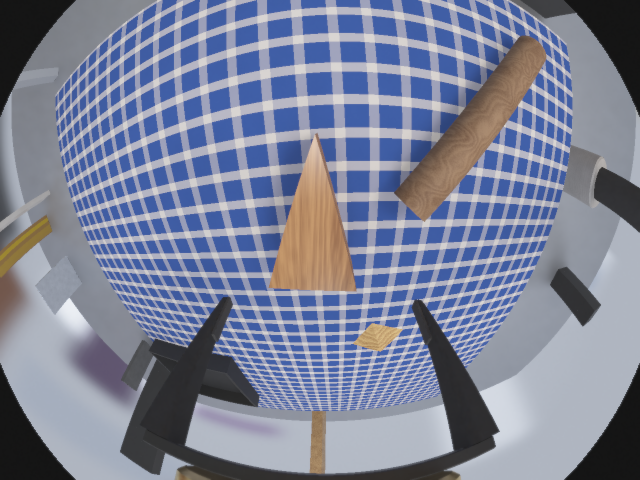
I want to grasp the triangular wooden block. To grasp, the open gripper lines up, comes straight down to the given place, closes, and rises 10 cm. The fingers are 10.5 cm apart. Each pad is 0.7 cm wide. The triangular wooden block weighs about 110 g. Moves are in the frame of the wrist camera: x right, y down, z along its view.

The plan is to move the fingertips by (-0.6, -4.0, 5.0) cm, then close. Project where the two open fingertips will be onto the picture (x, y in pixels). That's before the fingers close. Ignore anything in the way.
(248, 234) and (381, 235)

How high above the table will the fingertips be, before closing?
2.4 cm

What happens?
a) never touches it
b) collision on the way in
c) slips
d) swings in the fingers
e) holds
e
